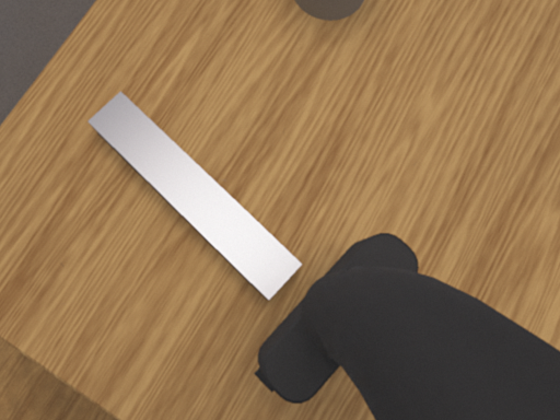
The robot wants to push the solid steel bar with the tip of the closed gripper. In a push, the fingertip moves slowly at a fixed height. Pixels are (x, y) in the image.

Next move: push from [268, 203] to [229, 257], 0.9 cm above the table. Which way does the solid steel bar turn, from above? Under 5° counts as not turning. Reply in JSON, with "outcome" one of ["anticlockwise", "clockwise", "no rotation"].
{"outcome": "clockwise"}
